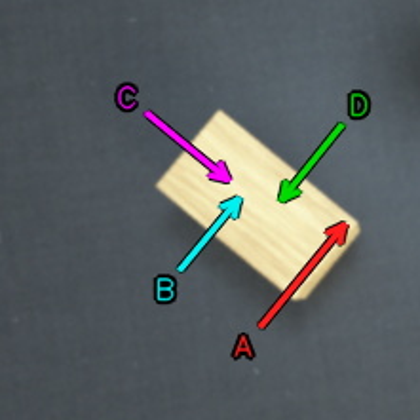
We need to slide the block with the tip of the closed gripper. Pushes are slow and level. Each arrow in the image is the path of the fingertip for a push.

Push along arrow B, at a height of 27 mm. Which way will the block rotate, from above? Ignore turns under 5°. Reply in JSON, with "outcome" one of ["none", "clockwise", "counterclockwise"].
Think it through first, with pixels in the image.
The push goes from [180, 269] to [238, 199].
In the image, it goes mostly up.
The center of mass is at [264, 209].
The push's line passes left of the center of mass.
Pushing up, left of the center of mass, turns it clockwise.
Answer: {"outcome": "clockwise"}
